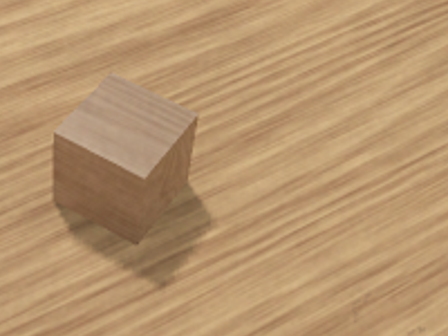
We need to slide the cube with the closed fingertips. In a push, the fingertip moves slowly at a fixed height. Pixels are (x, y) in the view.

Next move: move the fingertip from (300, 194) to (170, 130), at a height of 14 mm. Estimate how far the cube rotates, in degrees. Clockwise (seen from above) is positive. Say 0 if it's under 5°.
-51

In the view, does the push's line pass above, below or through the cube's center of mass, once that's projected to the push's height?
Above it

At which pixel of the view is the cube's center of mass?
(123, 157)

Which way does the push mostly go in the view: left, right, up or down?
left
